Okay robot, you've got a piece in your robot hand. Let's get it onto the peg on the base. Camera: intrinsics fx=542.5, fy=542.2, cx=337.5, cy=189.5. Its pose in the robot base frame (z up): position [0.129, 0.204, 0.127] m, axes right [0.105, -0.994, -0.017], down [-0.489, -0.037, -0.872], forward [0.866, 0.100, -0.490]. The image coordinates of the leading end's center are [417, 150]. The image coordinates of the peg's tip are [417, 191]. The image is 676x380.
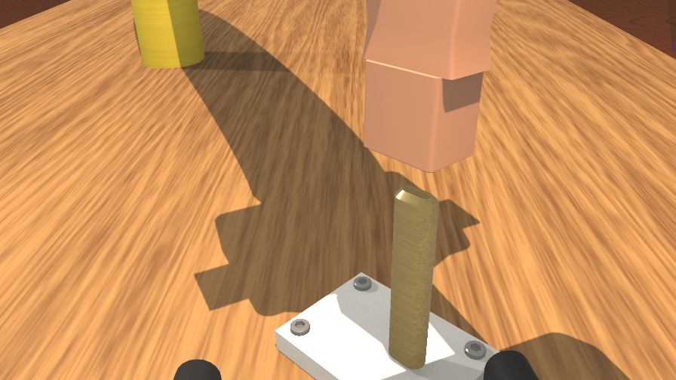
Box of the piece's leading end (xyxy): [361, 130, 475, 174]
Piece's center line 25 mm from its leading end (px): [425, 36]
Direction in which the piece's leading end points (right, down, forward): [0.00, 0.89, 0.45]
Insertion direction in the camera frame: [0.02, 0.87, 0.49]
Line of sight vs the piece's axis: 68°
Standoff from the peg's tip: 11 mm
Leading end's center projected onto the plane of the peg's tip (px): [414, 194]
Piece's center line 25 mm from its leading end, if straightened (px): [424, 37]
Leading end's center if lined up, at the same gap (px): [419, 148]

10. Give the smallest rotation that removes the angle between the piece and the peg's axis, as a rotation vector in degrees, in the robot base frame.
[-1, -3, 0]

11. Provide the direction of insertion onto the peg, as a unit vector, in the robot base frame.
[0.00, 0.00, -1.00]

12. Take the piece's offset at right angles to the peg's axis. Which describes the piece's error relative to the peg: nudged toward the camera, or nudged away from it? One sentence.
It's nudged toward the camera.

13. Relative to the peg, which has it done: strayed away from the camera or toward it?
toward

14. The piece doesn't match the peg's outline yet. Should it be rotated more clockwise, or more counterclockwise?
It should be rotated more counterclockwise.

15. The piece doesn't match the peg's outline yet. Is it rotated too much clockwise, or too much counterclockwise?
It's rotated too much clockwise.

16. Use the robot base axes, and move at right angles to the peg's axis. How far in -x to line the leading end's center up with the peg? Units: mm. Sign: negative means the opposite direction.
-1

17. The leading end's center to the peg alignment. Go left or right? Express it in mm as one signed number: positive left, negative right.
-1

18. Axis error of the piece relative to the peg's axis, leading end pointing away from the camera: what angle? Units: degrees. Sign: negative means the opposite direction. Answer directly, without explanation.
-3

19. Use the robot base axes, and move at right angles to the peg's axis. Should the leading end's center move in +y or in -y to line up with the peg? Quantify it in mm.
-y, 1 mm
